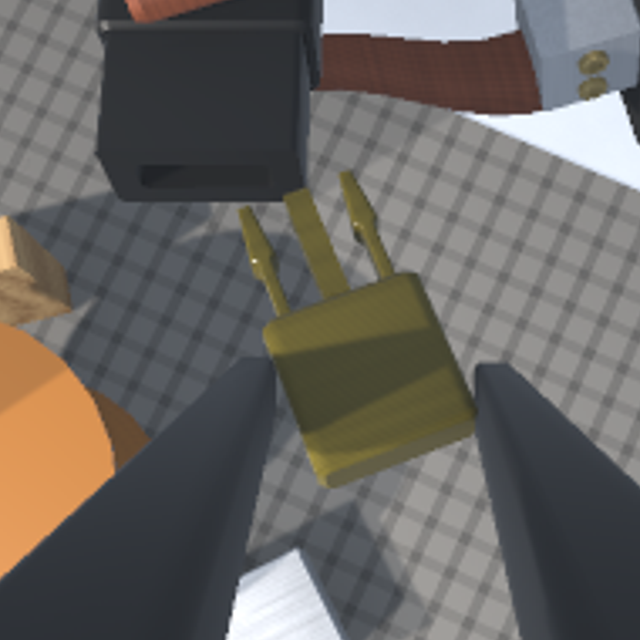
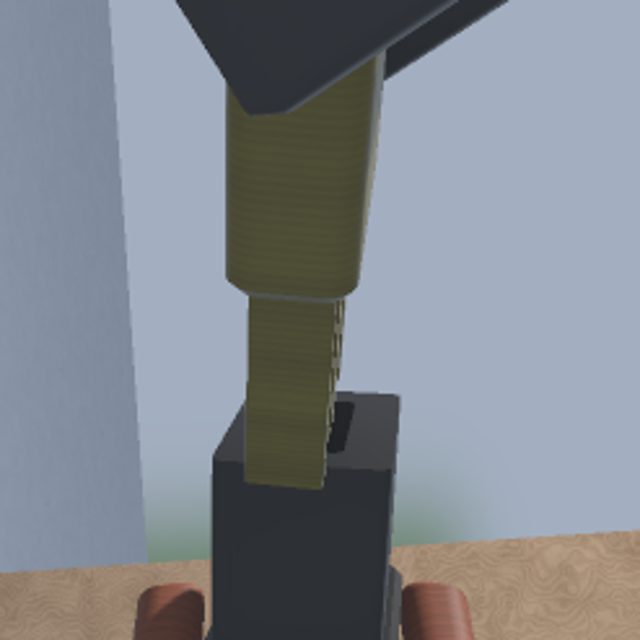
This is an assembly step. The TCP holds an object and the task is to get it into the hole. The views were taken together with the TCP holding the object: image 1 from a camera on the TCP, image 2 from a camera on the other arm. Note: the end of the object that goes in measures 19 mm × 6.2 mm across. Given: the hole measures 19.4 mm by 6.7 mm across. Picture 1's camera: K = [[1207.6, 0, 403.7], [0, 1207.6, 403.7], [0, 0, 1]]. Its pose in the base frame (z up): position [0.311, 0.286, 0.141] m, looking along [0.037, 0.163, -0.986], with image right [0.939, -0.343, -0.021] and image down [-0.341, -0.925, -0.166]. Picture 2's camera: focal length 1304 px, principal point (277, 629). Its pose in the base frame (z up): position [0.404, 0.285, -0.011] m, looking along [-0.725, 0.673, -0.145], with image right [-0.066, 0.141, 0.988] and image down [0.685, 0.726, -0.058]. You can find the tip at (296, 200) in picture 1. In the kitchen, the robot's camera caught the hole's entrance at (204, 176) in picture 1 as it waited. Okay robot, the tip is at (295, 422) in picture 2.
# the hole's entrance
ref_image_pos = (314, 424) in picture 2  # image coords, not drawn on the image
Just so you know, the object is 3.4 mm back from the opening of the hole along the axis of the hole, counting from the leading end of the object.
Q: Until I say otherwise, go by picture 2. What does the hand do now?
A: Swing the object's back end 22° away from the camera, pivoting on its tip. Shift the object 1.8 mm right and 13.2 mm away from the camera. Then push it straight in.
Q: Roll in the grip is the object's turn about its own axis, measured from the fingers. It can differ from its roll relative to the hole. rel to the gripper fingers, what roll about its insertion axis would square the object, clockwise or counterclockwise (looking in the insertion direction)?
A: clockwise
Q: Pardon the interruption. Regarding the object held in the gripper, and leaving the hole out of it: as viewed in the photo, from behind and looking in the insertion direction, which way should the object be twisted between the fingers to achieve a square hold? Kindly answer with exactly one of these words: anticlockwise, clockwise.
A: clockwise
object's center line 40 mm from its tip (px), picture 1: (398, 446)
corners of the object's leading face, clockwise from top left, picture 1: (237, 209), (351, 168), (354, 191), (244, 230)
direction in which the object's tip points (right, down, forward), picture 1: [-0.36, -0.87, 0.33]
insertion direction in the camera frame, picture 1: [0.01, -0.95, 0.30]
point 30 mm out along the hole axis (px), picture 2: (328, 78)
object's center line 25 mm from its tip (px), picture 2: (309, 133)
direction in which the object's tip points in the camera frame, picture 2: [-0.03, 0.70, 0.71]
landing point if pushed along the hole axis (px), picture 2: (293, 462)
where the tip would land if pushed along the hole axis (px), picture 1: (297, 178)
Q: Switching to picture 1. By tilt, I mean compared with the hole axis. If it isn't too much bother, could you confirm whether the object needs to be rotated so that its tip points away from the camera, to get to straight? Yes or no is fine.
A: No
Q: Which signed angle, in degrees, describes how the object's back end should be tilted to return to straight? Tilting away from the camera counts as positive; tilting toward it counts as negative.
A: +7°
